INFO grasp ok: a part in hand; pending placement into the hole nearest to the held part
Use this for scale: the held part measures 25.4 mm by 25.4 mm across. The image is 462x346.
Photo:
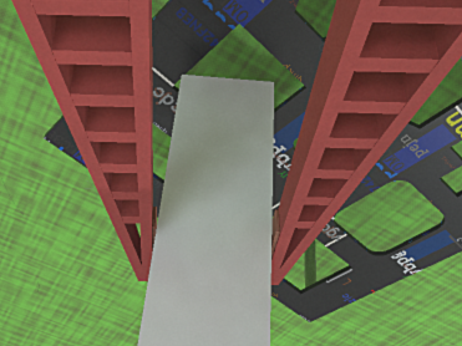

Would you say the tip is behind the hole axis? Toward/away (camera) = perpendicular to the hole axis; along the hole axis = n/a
Yes

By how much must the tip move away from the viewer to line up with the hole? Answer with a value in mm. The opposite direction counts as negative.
-4.1

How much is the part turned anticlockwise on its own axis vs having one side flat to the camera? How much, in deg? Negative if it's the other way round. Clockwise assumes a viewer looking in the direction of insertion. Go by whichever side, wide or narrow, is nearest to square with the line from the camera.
-1

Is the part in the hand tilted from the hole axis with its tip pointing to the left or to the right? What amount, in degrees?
0°
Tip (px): [223, 116]
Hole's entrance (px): [238, 87]
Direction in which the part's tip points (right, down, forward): [0.12, -0.80, 0.59]
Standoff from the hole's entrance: 8.5 mm
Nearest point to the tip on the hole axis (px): [236, 105]
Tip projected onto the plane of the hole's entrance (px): [225, 98]
